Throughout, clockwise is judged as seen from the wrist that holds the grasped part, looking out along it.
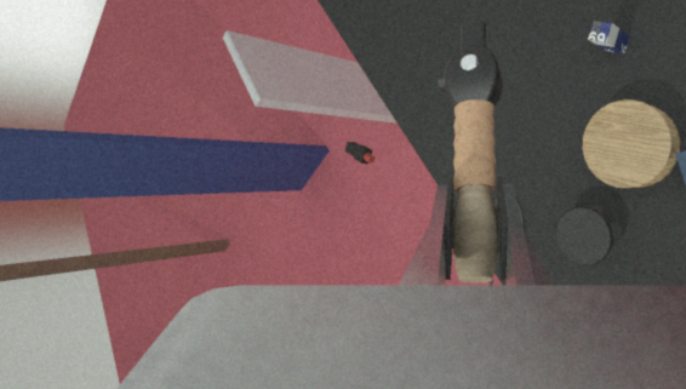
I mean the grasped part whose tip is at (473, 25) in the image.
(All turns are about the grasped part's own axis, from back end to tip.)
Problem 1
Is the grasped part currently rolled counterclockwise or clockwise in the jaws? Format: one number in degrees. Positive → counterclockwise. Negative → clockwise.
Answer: 14
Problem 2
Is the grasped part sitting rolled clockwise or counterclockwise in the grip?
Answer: counterclockwise
